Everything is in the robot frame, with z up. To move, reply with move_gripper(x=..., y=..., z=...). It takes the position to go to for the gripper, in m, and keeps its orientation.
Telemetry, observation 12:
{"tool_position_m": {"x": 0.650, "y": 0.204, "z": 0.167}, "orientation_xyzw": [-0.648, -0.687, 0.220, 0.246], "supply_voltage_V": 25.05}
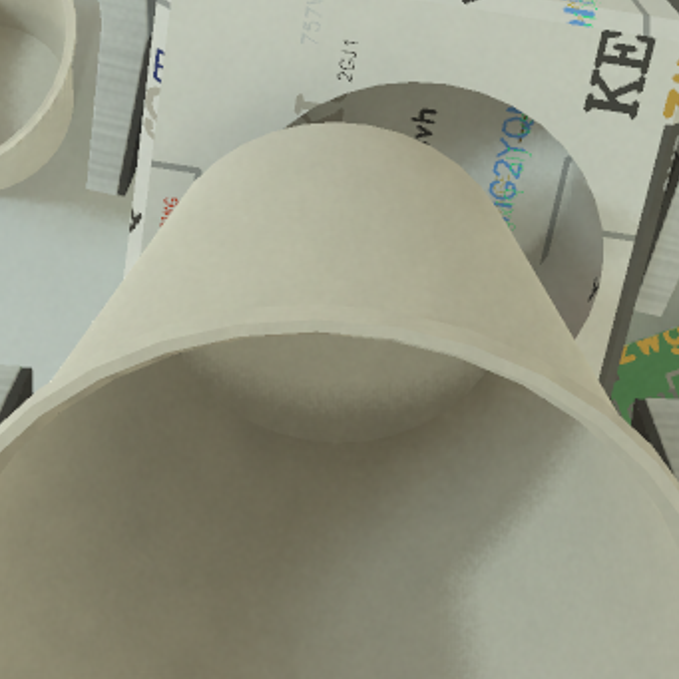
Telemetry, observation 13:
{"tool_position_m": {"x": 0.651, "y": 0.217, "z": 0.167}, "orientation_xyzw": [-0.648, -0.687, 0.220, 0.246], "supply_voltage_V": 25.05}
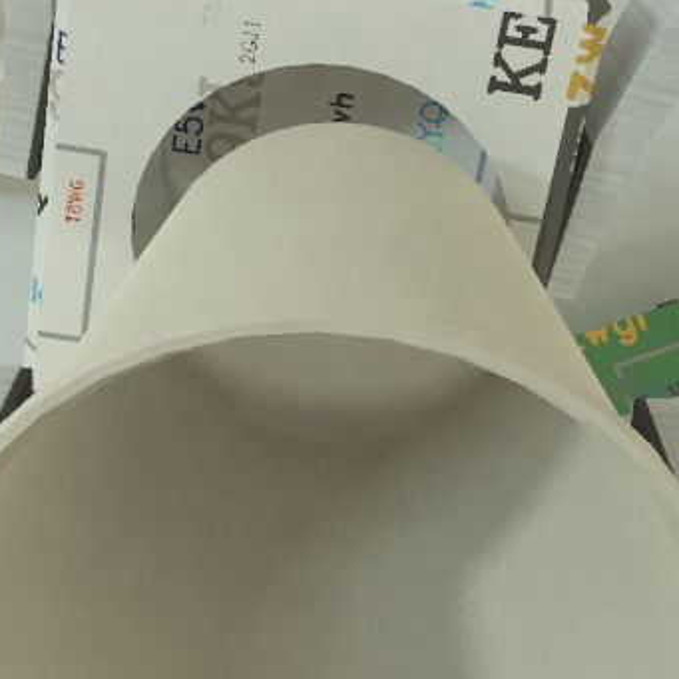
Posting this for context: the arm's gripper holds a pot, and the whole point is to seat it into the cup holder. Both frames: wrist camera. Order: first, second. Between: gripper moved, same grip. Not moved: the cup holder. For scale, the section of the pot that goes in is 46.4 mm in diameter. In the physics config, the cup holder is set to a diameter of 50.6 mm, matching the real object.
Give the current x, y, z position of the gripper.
{"x": 0.651, "y": 0.217, "z": 0.167}

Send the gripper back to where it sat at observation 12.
move_gripper(x=0.650, y=0.204, z=0.167)

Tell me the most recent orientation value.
[-0.648, -0.687, 0.220, 0.246]
